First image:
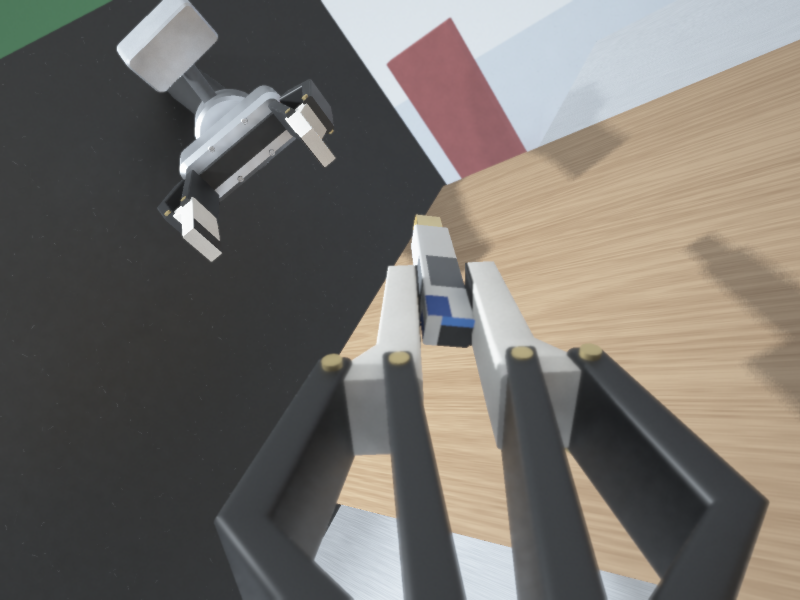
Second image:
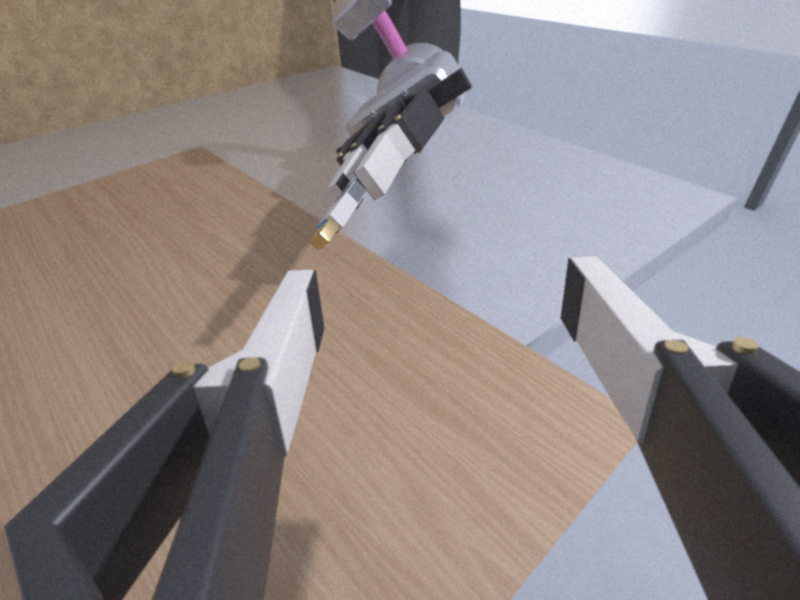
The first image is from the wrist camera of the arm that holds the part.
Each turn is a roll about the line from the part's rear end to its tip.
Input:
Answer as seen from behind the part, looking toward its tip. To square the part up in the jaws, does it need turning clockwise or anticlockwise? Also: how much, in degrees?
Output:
anticlockwise, 10°
